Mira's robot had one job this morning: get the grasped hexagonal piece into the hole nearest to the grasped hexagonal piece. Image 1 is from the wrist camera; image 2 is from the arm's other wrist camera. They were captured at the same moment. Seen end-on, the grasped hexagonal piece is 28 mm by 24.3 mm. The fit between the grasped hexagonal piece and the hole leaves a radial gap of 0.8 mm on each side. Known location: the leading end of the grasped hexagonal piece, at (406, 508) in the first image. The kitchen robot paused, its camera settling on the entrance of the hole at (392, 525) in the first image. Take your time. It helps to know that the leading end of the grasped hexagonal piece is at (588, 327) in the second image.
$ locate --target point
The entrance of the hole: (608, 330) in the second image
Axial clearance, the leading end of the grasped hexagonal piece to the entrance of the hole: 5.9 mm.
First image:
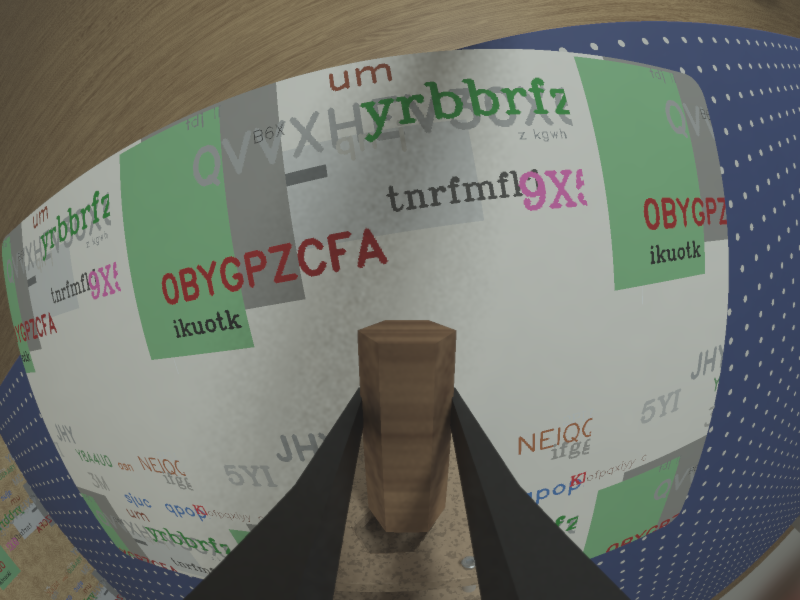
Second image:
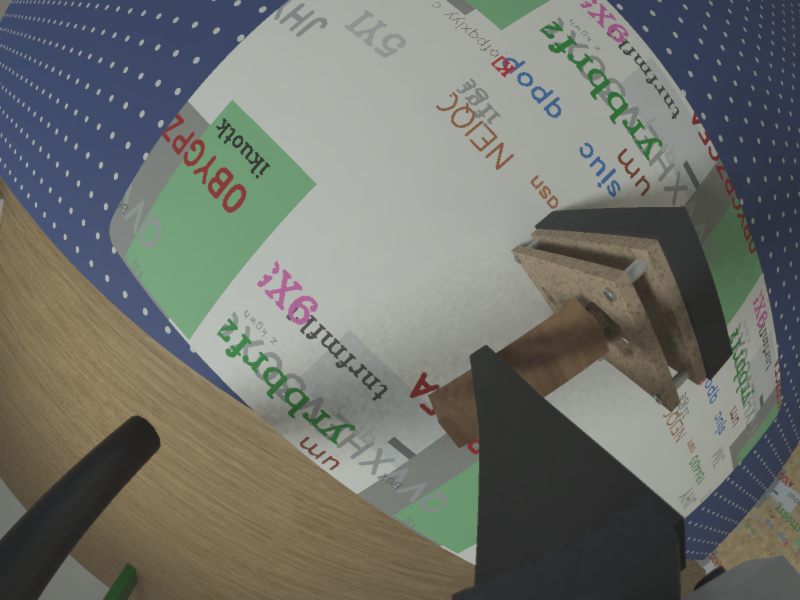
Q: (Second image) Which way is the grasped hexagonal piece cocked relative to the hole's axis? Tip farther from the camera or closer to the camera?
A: Farther

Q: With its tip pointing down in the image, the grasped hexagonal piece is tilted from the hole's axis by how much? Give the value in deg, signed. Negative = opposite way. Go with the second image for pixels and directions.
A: +5

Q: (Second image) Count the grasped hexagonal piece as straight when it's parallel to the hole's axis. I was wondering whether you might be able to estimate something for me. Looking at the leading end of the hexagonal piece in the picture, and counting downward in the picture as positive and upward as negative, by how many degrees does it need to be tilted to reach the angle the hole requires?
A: -5°

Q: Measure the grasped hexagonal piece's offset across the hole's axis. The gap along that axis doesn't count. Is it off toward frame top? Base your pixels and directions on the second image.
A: Yes

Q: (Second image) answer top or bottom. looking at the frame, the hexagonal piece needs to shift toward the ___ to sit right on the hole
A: bottom

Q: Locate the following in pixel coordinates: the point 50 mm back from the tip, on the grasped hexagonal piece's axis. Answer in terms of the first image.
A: (406, 389)

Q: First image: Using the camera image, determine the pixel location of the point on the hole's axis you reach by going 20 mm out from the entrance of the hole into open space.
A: (385, 487)

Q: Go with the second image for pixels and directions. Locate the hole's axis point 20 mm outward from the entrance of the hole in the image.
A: (572, 362)

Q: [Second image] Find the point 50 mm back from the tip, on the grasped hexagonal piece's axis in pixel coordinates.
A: (485, 396)

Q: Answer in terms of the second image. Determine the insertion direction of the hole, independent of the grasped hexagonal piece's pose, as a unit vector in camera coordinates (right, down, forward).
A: [0.77, -0.62, -0.15]

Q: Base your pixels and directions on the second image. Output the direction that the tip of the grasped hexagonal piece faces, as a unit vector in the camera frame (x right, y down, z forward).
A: [0.82, -0.55, -0.13]

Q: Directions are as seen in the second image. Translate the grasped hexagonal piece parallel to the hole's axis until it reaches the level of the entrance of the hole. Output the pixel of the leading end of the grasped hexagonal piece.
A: (598, 317)

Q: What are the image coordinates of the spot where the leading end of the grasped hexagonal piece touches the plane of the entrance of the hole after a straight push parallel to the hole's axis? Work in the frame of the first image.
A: (408, 518)

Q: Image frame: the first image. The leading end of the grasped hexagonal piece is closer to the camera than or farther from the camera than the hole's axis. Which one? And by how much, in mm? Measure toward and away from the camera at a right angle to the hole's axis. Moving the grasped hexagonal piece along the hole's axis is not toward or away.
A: Farther, 2.3 mm

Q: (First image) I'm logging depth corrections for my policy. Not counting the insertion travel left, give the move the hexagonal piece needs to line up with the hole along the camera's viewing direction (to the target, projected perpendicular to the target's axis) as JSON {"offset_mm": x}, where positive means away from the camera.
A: {"offset_mm": -2.3}
